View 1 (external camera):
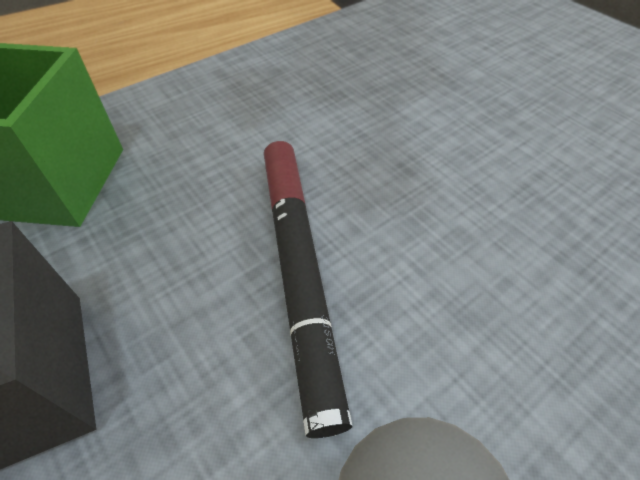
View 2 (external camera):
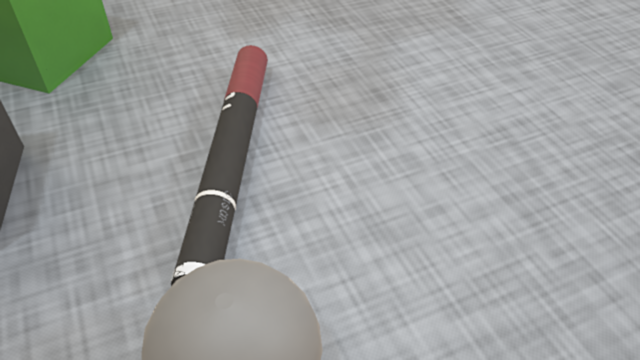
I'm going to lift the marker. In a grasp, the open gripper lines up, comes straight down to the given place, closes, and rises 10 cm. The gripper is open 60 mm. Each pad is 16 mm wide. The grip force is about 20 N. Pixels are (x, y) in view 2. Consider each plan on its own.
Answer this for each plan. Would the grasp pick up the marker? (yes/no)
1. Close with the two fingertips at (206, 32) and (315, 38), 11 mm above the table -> no
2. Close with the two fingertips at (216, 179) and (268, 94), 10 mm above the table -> no
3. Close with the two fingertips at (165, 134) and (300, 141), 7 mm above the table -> yes
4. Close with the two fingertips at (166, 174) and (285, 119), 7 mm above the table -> yes
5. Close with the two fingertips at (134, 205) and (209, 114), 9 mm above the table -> no
